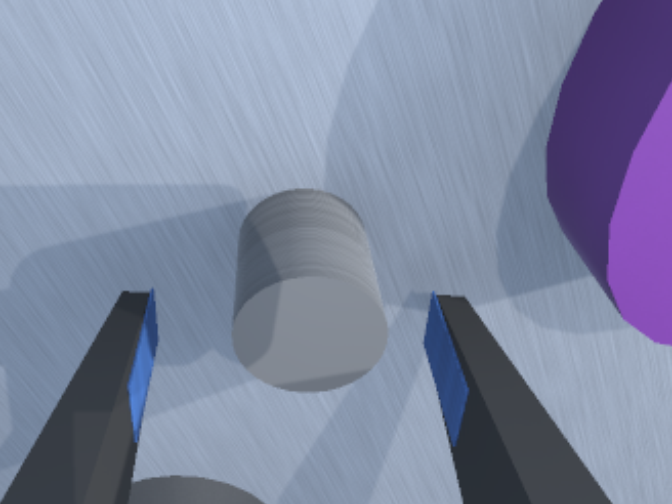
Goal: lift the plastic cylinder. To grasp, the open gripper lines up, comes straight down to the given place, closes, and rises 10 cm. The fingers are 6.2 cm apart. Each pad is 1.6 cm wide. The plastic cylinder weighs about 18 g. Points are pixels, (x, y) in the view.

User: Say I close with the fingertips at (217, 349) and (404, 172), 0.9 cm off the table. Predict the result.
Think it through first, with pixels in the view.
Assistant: Way in: clear.
The fingers overlap it by 2.0 cm from their tips.
Width at the pads: 2.8 cm
Once gripped, the pads press on it head-on.
Weight: about 18 g
Center of mass: (305, 285), 0.0 cm horizontally from the middle of where it's gripped
The pads can hold that.
Answer: It's held firmly, and lifts cleanly.
